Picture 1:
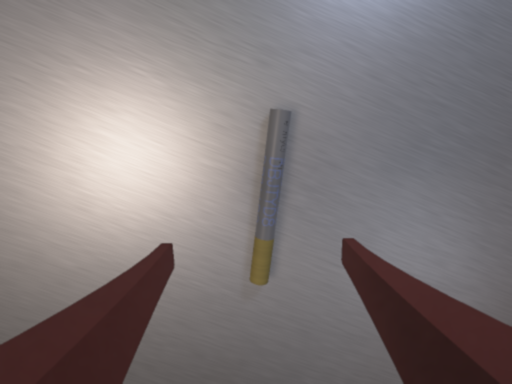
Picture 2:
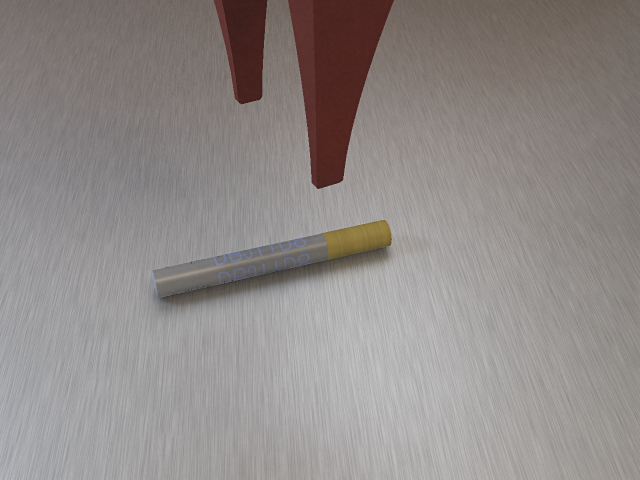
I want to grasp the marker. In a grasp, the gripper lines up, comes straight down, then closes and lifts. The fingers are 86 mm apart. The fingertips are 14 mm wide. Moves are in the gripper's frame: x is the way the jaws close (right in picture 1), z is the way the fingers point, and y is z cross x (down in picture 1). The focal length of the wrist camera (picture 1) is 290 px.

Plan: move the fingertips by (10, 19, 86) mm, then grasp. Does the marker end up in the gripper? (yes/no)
yes

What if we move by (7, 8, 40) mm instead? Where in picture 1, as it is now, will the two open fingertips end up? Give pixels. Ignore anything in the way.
(202, 238) and (333, 235)

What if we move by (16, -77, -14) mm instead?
(184, 93) and (398, 87)
